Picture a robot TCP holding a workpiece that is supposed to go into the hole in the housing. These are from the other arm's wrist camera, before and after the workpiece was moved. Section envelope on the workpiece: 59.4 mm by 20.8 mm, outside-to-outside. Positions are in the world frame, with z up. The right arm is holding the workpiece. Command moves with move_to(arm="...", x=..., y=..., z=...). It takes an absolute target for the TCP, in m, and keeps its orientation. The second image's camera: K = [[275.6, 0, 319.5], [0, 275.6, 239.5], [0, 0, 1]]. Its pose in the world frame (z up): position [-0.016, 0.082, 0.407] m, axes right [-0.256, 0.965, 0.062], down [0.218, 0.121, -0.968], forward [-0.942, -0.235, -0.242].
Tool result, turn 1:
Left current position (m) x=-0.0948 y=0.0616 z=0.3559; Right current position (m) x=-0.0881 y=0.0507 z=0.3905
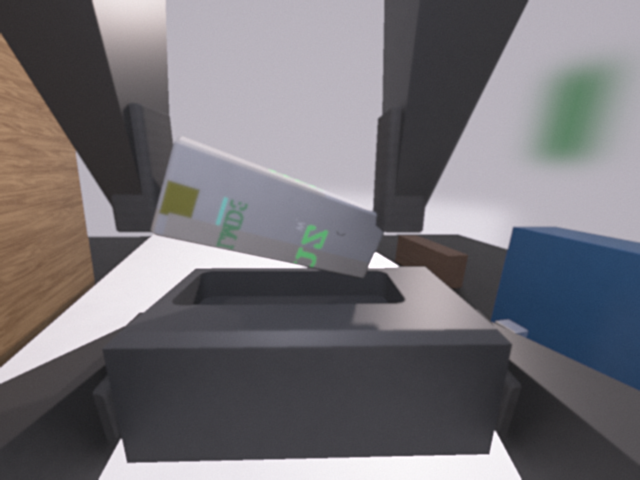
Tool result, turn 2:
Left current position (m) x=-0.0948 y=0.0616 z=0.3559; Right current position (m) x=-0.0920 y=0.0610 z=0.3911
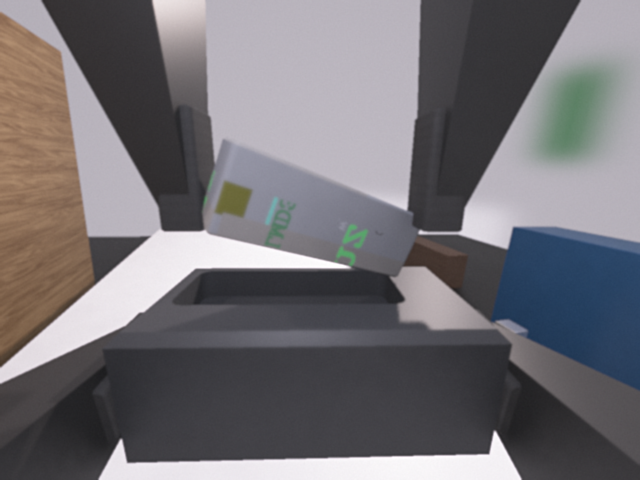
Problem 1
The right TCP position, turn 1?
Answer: x=-0.0881 y=0.0507 z=0.3905
